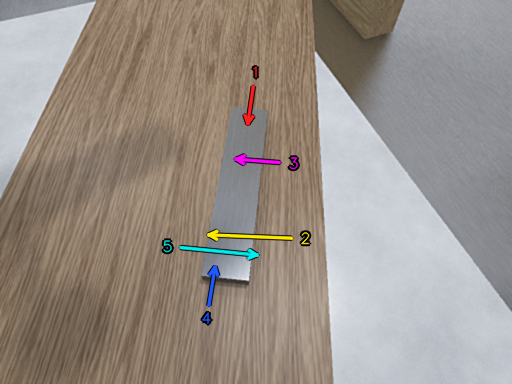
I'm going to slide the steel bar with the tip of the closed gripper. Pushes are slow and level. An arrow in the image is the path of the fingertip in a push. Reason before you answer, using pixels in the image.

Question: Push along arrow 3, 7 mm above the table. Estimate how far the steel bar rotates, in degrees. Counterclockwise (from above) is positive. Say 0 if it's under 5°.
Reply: Center of mass: [239, 185]
Path: [279, 162] to [236, 159]
Looking along the push, its line passes 29 mm right of the center of mass.
Pushing on the right turns it counterclockwise.
Answer: 19
